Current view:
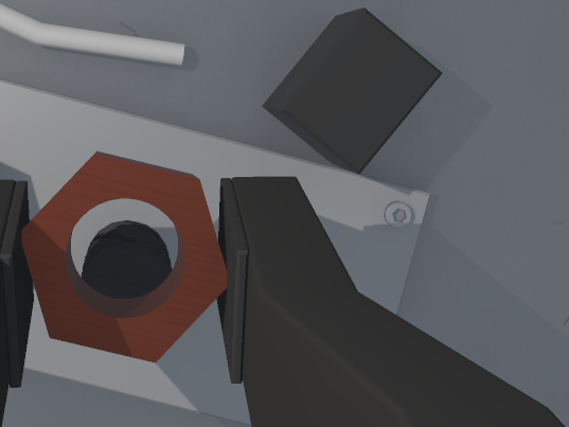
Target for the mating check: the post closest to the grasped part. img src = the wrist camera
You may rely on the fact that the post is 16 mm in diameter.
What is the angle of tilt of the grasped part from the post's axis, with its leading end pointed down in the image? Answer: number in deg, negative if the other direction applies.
3
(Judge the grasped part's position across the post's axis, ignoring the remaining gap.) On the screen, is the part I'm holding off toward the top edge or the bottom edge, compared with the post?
top
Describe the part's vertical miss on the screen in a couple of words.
Too far up
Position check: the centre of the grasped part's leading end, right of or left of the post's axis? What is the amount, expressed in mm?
left, 0.5 mm
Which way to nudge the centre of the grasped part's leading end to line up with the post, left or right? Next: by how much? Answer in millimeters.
right, 0.5 mm
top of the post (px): [127, 291]
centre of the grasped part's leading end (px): [124, 245]
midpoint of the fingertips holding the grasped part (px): [124, 239]
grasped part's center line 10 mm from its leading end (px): [124, 254]
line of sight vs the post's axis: 13°
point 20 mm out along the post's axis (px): [128, 325]
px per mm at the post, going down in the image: 6.1
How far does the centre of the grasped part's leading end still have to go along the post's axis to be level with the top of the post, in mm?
Can't tell exactly when looking along the axis: roughly 1 to 17 mm. A look from the side would settle it.
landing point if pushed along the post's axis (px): [124, 234]
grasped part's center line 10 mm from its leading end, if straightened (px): [124, 258]
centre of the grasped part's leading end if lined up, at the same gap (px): [128, 306]
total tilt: 3°
